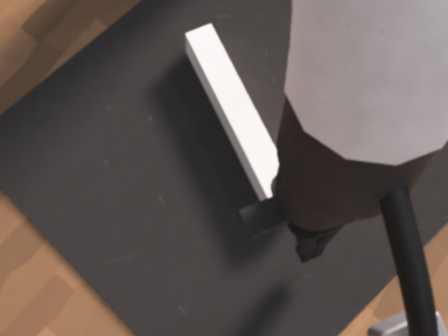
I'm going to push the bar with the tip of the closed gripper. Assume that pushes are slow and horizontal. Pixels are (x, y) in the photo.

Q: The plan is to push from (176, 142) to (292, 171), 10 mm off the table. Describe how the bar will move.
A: It slides, and turns counterclockwise by about 20° (seen from above).

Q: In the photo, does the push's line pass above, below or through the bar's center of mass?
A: Below it

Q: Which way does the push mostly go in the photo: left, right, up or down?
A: right
